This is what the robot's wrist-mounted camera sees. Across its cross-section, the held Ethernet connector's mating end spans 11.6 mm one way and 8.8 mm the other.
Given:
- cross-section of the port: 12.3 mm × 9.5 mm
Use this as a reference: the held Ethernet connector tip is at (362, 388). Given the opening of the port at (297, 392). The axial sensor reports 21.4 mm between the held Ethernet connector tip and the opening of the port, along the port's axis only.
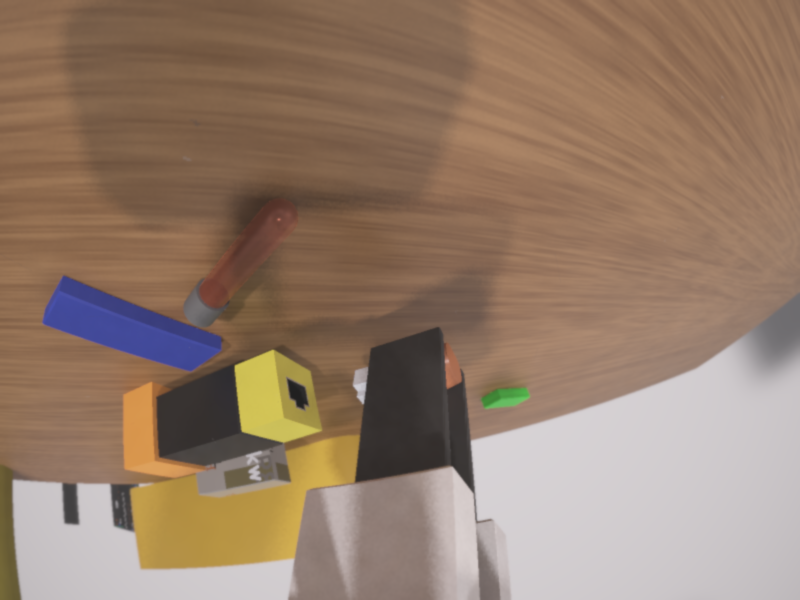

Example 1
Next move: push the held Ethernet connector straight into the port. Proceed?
No. Tilt the held Ethernet connector's tail end 4° toward the top of the picture and 8° away from the viewer, pivoting on its tip. Twist it 26° anticlockwise, as seen from its tail end. Move the held Ethernet connector 0.006 m toward the top of the picture and 0.003 m toward the viewer. Then push it straight in.

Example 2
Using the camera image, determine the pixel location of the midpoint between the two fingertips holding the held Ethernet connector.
(418, 360)

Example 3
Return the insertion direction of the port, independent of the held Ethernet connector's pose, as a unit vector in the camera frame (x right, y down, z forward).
[-0.92, 0.38, 0.13]

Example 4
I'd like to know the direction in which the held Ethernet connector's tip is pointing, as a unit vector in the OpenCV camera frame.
[-0.91, 0.32, 0.28]

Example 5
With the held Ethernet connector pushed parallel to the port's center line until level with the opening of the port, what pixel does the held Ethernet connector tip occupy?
(308, 407)
